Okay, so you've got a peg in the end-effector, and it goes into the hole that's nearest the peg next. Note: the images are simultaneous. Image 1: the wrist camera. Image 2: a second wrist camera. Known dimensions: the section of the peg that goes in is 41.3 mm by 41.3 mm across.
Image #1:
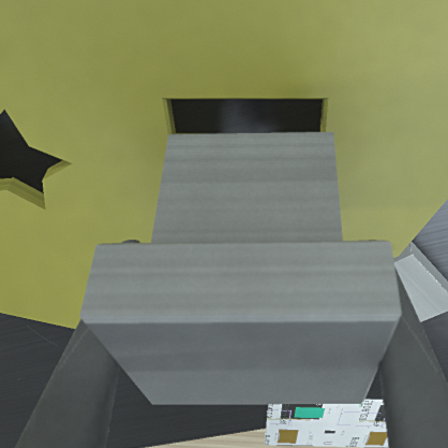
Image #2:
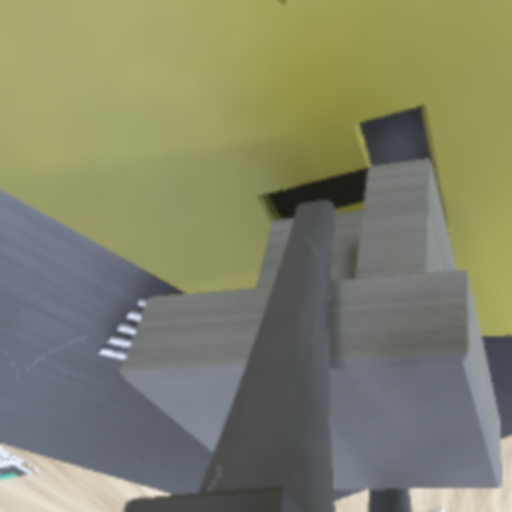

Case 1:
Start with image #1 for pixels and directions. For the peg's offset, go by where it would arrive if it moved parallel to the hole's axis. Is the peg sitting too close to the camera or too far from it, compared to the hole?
Too close
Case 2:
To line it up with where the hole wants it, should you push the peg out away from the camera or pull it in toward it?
Push out
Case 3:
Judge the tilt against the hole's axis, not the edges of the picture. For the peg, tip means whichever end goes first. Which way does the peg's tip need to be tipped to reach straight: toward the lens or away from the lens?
Away from the lens, by 12°.
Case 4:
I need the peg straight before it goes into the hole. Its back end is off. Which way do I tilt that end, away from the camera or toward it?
Toward the camera.
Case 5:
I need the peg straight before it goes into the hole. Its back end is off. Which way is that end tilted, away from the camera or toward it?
Away from the camera.
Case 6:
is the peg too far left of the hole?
no
